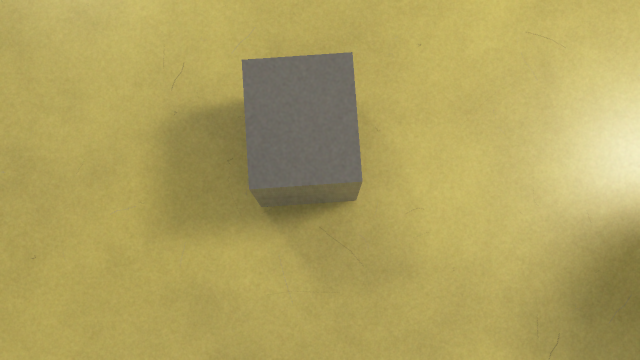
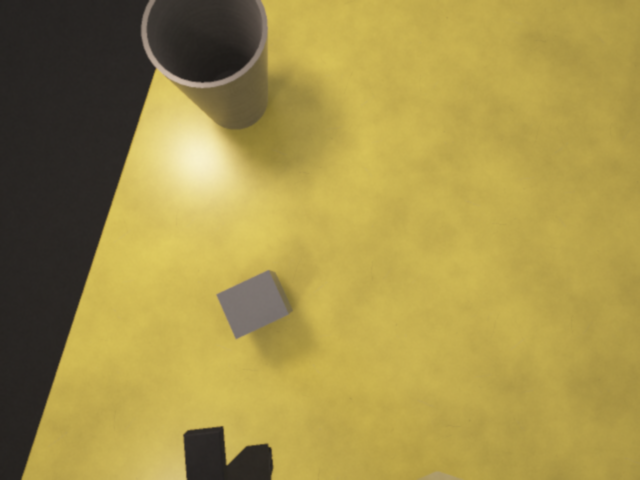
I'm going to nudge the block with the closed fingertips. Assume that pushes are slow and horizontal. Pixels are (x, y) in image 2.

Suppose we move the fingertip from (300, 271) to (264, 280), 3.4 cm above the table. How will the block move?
It slides, and turns counterclockwise by about 20° (seen from above).
